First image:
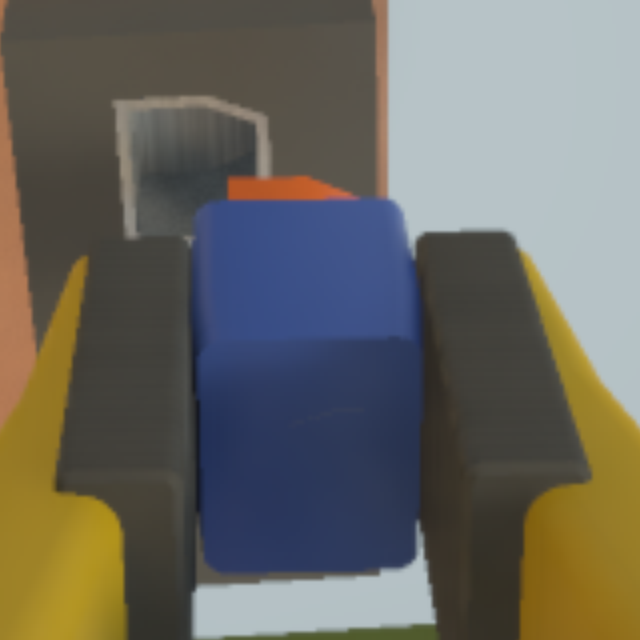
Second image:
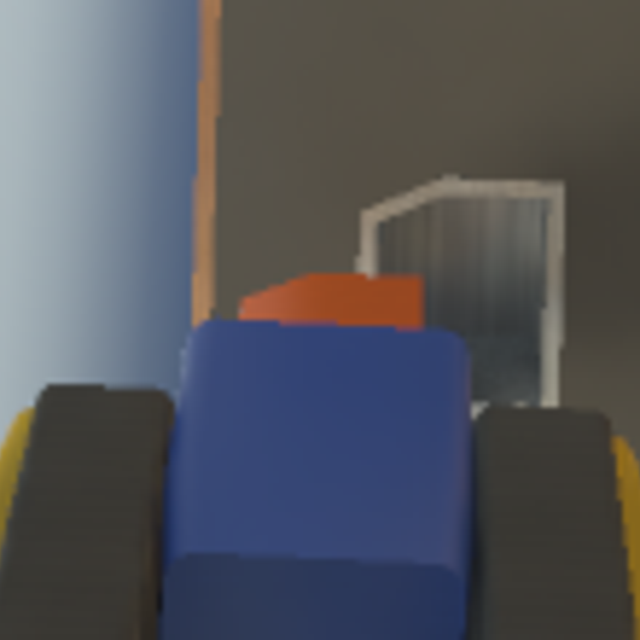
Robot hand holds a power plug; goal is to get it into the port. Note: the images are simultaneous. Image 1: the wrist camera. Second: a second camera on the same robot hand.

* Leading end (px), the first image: (294, 247)
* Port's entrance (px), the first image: (195, 172)
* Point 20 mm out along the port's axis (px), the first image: (200, 310)
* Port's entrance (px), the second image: (459, 298)
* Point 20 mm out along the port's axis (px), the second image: (456, 442)

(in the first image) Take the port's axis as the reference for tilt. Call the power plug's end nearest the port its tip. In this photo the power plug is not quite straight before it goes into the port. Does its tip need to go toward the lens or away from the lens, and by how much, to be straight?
Toward the lens, 8°

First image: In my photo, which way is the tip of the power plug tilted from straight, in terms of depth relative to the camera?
Away from the camera
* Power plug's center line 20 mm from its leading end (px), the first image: (304, 375)
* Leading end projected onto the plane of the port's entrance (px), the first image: (285, 169)

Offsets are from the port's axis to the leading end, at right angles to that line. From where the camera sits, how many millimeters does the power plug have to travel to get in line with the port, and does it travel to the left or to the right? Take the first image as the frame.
7.8 mm, to the left

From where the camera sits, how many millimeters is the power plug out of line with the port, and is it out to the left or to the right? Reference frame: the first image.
7.8 mm, to the right
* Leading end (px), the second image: (326, 372)
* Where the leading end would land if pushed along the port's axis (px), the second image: (337, 291)

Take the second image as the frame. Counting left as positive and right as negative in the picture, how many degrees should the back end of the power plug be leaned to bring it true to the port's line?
2°

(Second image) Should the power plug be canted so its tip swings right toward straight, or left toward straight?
Right

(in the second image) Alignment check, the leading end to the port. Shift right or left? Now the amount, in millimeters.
7.8 mm right
